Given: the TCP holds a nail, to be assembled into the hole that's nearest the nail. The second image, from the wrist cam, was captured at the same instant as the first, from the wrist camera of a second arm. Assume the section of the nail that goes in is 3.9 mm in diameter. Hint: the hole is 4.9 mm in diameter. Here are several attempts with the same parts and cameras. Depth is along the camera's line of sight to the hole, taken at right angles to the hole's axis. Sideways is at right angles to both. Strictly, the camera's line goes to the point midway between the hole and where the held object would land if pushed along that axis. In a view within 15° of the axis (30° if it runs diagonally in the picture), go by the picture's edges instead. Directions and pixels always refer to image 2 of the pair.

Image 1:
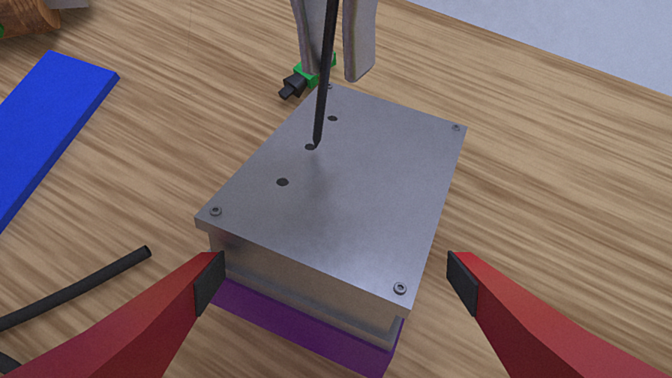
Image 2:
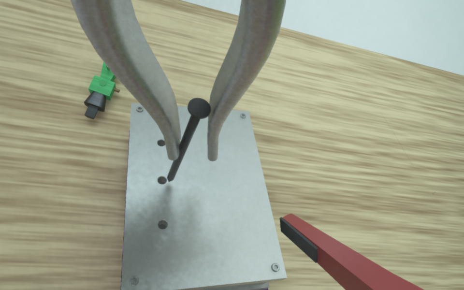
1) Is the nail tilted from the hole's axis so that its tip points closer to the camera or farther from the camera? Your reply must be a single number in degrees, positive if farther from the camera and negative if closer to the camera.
6

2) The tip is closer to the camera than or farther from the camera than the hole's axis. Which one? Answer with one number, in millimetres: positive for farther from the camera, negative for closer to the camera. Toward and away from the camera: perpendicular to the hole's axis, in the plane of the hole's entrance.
-1.4

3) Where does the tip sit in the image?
x=168, y=181

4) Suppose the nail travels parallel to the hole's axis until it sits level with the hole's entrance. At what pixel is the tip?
x=168, y=183

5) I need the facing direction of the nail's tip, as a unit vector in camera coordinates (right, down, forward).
[-0.32, 0.46, 0.83]

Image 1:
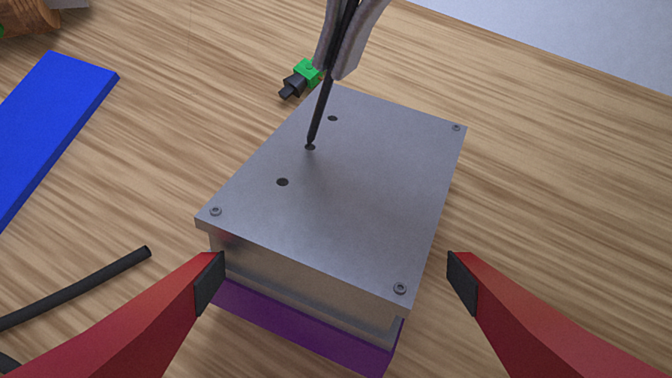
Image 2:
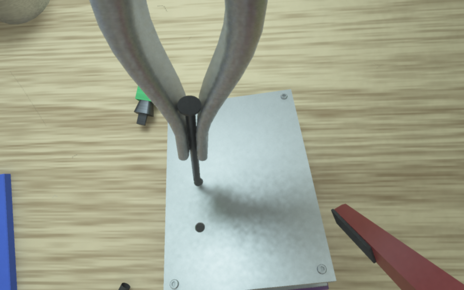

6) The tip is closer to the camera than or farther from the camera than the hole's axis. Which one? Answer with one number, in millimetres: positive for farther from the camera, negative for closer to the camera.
-0.5

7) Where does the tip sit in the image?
x=197, y=183

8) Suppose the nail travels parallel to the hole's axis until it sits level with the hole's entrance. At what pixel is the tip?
x=197, y=183

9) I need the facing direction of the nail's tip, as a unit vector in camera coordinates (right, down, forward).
[-0.05, 0.49, 0.87]

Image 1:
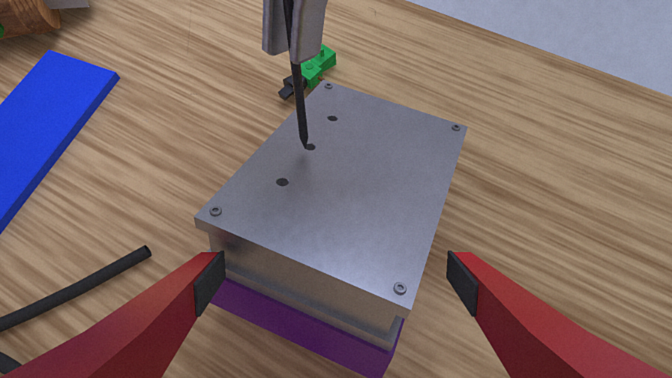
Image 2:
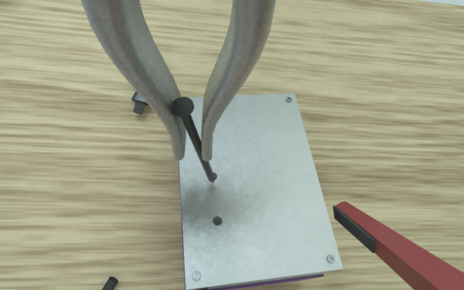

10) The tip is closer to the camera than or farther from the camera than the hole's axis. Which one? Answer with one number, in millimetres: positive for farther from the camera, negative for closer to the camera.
-4.4

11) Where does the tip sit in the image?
x=213, y=182

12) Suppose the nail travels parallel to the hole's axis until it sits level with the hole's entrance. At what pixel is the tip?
x=213, y=183

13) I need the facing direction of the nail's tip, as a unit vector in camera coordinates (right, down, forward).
[0.11, 0.48, 0.87]

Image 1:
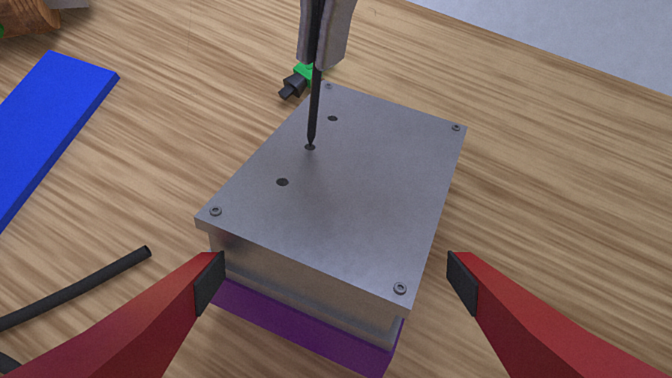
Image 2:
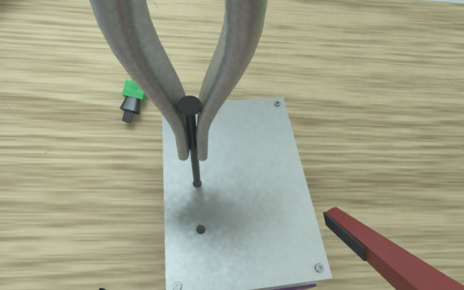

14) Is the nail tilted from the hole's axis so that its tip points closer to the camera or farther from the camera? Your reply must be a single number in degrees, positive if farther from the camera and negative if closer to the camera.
0

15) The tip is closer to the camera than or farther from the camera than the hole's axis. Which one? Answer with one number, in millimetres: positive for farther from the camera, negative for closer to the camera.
0.0

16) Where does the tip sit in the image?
x=197, y=183

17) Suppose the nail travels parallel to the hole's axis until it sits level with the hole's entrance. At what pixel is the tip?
x=197, y=183

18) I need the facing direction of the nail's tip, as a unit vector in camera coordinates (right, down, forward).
[-0.05, 0.49, 0.87]

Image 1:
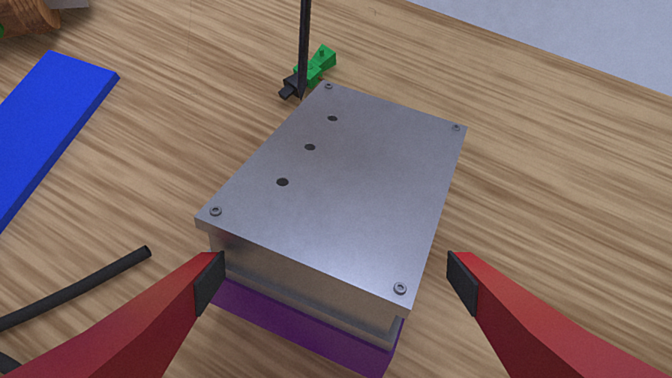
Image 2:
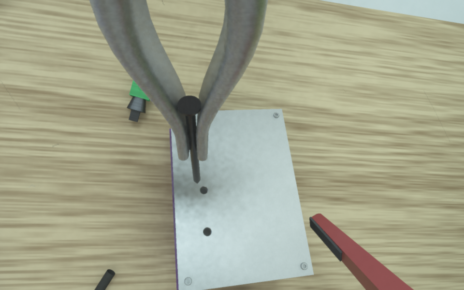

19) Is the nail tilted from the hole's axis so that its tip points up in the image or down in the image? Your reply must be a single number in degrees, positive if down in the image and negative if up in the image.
8

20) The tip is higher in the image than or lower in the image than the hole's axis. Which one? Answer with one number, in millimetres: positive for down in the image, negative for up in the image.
1.5

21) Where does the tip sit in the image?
x=197, y=183

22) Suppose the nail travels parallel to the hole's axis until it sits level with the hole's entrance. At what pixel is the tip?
x=195, y=192

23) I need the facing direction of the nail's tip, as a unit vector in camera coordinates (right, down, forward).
[-0.05, 0.49, 0.87]

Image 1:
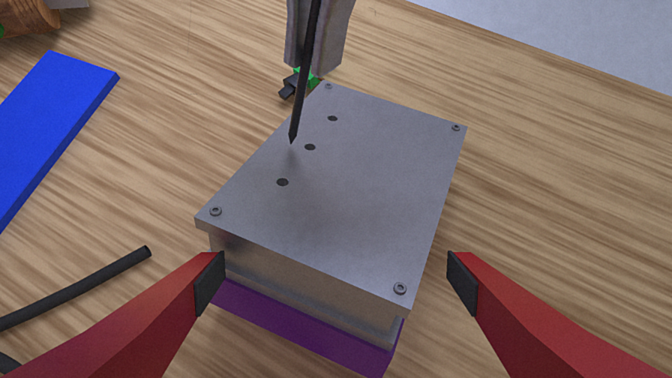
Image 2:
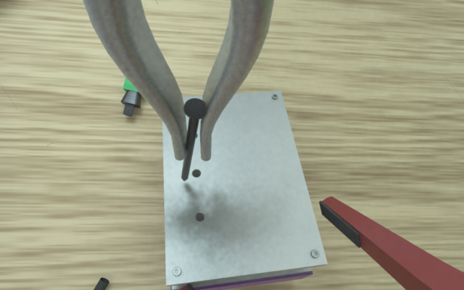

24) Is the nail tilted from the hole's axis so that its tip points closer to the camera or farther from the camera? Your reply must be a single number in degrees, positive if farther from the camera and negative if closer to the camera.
3

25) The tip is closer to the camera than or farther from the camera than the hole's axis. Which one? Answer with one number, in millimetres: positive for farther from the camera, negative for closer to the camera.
-4.3

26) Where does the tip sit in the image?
x=184, y=180

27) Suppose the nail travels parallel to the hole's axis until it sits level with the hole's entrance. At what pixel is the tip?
x=184, y=182

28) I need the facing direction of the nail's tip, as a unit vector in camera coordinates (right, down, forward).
[-0.19, 0.46, 0.87]
